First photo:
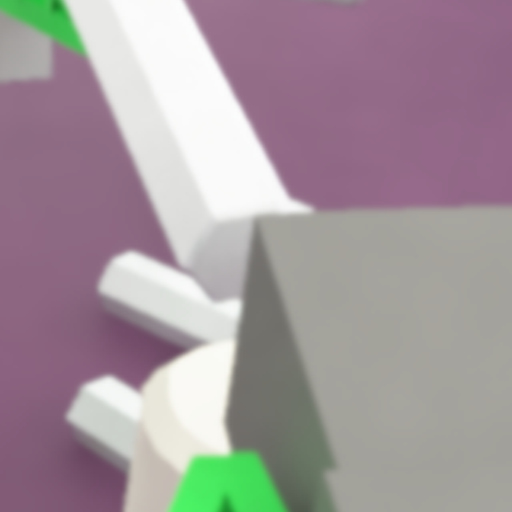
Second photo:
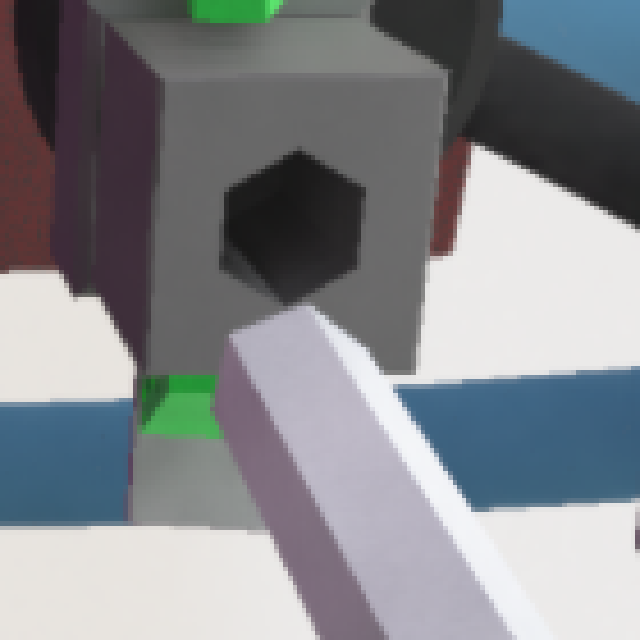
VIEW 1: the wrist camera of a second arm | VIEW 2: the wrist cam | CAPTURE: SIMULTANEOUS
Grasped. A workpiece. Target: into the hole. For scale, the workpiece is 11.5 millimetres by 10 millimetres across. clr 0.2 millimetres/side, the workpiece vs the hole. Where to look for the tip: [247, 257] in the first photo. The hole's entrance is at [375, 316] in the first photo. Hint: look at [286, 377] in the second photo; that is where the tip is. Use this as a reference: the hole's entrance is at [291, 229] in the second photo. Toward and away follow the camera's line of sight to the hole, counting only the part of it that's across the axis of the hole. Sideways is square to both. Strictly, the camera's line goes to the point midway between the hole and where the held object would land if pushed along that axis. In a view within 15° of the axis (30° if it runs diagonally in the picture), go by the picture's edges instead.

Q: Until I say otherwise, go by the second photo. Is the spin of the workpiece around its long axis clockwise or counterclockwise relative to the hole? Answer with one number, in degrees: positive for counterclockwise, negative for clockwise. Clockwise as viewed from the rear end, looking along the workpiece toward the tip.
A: -7
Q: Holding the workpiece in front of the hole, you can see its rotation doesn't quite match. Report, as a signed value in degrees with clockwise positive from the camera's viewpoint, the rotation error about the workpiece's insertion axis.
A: +7 degrees
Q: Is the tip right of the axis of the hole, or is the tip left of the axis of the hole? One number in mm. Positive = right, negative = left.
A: -1.9
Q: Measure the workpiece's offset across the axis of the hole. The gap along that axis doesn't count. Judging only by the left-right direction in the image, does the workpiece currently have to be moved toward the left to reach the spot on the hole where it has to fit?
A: No
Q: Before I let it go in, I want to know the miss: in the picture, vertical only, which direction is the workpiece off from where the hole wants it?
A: Down
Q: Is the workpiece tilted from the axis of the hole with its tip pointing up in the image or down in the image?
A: Up
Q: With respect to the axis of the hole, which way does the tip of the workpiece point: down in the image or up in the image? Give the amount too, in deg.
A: Up, 6°
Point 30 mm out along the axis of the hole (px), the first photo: [302, 126]
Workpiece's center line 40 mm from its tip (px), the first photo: [139, 34]
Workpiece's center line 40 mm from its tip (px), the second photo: [431, 636]
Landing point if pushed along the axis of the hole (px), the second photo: [255, 335]
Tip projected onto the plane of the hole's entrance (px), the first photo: [272, 339]
